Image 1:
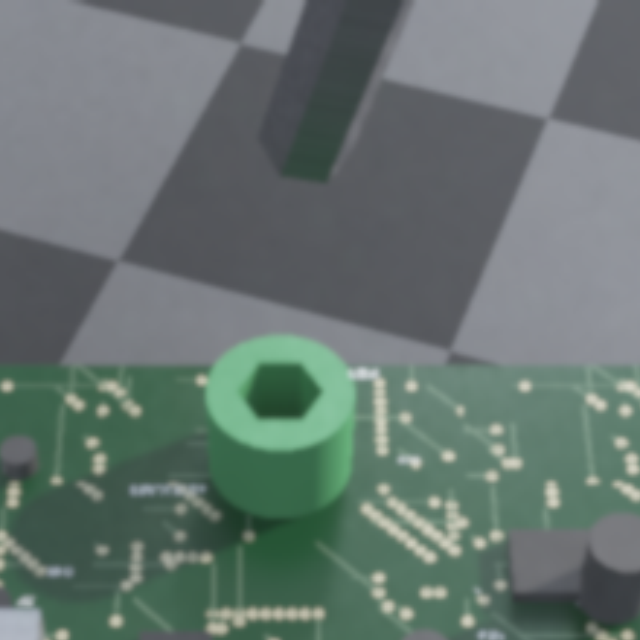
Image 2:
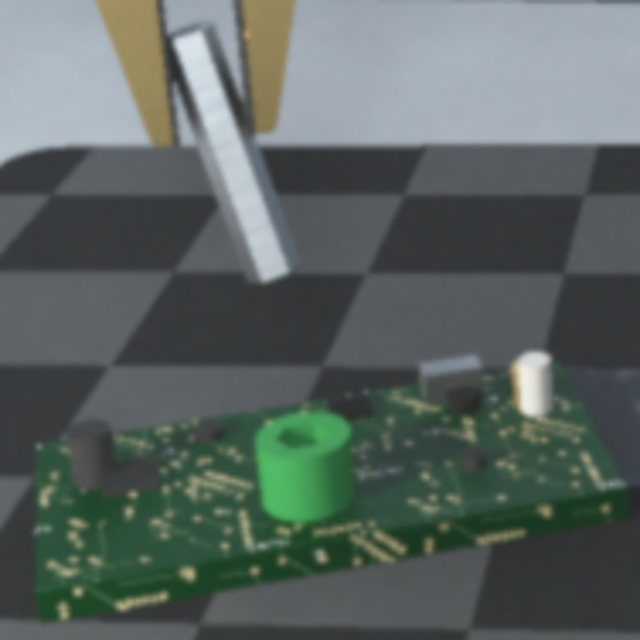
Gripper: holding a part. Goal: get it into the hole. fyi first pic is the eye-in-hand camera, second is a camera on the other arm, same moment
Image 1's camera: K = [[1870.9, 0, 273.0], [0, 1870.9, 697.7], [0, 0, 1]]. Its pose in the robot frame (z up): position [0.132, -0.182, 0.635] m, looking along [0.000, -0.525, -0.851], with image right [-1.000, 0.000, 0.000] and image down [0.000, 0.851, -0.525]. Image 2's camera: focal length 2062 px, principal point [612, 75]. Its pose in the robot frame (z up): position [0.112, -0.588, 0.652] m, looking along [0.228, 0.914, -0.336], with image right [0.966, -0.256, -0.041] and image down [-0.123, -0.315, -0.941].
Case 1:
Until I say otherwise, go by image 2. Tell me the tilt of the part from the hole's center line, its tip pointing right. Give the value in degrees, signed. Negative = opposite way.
+14
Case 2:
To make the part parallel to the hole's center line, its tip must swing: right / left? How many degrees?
Left, 14°
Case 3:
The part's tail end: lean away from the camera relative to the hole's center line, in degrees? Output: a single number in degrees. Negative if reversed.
+10
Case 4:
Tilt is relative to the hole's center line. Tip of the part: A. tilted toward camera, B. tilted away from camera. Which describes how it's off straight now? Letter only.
A
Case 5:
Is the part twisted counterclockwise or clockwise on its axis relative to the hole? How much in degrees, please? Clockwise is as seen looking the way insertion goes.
0°
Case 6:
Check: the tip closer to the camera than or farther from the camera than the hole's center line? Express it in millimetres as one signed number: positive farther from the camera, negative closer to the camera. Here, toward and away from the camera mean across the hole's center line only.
-2.4
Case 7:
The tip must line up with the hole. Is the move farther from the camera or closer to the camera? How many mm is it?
Farther, 2.4 mm
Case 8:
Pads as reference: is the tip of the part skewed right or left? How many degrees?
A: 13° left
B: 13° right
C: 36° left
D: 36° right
B
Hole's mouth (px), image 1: [280, 391]
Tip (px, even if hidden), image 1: [302, 148]
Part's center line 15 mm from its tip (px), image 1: [348, 30]
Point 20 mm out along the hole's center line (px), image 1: [281, 240]
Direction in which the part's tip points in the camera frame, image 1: [-0.22, 0.34, 0.91]
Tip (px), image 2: [275, 274]
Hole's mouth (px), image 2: [303, 435]
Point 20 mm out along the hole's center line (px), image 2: [291, 317]
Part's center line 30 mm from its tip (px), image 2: [206, 85]
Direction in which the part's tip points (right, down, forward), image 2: [0.30, 0.93, 0.20]
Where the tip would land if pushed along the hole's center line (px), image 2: [292, 444]
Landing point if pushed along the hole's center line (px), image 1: [298, 373]
